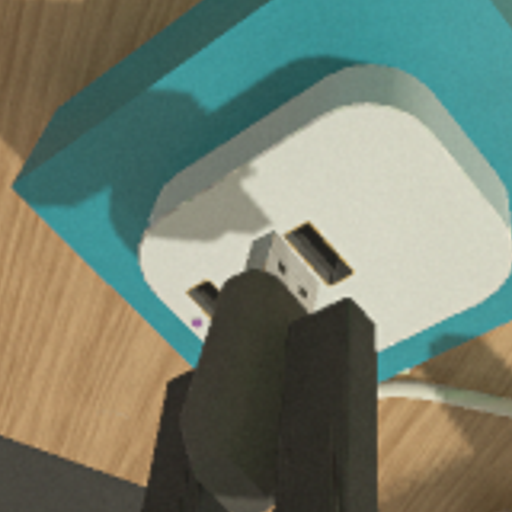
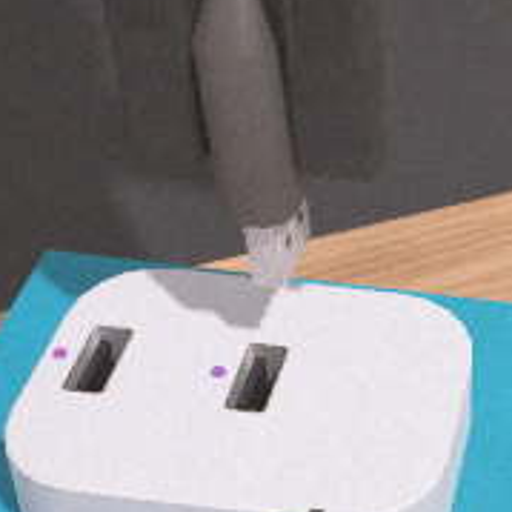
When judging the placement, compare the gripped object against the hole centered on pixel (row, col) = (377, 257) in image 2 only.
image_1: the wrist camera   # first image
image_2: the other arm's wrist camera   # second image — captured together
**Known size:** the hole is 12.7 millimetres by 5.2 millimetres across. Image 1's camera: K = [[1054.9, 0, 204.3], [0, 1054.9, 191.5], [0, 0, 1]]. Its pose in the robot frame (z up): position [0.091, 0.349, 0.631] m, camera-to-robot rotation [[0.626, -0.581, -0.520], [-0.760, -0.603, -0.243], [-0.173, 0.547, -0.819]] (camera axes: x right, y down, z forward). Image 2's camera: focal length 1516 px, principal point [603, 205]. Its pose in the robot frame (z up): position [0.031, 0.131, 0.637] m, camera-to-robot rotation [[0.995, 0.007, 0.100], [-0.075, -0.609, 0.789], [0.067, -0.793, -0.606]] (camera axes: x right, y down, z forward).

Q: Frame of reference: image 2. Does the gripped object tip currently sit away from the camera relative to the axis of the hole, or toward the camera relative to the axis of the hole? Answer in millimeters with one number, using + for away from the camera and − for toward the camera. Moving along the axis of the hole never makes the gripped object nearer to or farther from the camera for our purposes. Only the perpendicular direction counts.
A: 8.0

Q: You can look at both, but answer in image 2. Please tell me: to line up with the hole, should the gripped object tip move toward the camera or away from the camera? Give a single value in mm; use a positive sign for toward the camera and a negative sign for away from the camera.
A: 8.0

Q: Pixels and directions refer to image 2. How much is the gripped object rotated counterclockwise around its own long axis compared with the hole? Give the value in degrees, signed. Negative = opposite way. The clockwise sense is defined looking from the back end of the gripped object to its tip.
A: -3

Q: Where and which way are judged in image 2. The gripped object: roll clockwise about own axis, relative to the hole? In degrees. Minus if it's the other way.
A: 3

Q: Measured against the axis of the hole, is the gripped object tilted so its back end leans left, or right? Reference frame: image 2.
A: Left

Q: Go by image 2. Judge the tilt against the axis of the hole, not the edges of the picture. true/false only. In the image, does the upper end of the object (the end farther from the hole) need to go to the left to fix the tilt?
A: false
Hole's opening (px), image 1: [319, 254]
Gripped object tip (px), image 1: [286, 262]
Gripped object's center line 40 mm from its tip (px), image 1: [237, 463]
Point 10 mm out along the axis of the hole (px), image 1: [314, 291]
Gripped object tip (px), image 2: [282, 259]
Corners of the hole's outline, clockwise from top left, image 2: [251, 344], [287, 348], [263, 412], [224, 407]
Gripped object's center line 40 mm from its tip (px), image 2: [245, 3]
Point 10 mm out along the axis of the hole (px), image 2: [251, 323]
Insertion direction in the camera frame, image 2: [-0.07, 0.79, 0.61]
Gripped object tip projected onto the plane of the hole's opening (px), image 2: [288, 334]
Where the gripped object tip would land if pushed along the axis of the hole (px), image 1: [295, 211]

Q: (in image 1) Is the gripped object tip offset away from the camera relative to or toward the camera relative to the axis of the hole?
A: Toward

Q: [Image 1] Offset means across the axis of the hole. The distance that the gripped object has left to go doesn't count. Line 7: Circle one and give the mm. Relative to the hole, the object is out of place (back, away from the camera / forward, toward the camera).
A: Forward, toward the camera, 7.9 mm
